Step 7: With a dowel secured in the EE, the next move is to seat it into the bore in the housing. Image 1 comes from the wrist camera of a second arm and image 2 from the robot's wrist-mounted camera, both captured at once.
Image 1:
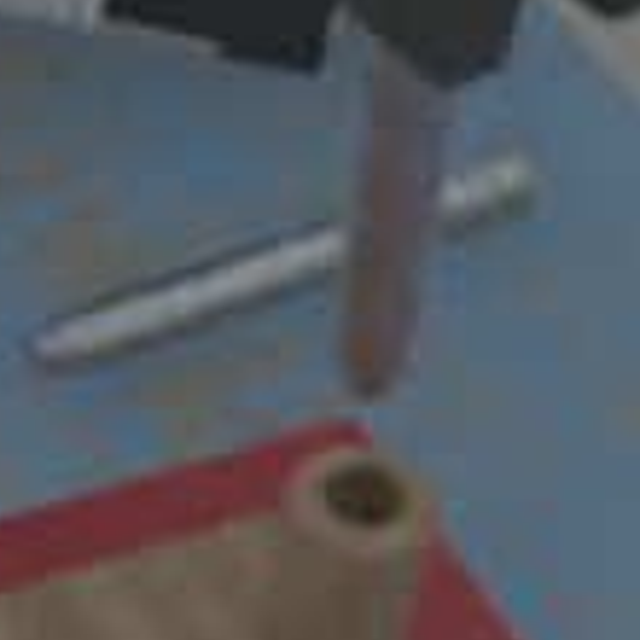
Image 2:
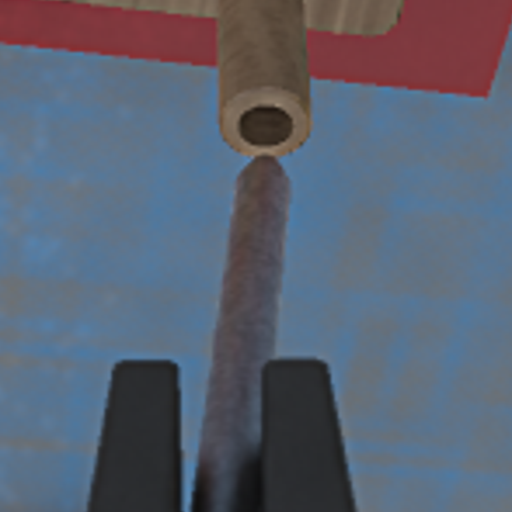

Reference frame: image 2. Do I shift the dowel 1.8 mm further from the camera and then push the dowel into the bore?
Not yet. Tilt the dowel's tail end 6° to the right, pivoting on its tip. Then make that move, and push it straight in.
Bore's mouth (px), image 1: (365, 496)
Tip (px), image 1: (367, 387)
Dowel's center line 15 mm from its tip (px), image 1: (397, 194)
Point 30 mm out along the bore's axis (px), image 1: (478, 93)
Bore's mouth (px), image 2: (265, 126)
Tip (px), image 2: (265, 164)
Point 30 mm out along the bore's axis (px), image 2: (275, 371)
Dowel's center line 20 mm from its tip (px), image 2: (246, 327)
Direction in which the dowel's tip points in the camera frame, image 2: [0.10, -0.62, 0.78]
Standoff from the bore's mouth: 7.4 mm
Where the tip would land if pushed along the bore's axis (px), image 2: (263, 111)
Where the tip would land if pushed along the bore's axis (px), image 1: (343, 477)
